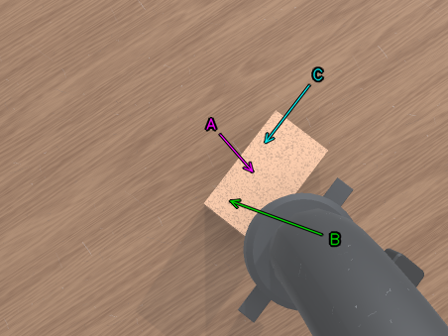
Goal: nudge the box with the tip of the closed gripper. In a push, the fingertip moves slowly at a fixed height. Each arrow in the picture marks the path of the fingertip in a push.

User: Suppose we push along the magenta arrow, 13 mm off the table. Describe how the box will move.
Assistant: It slides along with almost no turn.
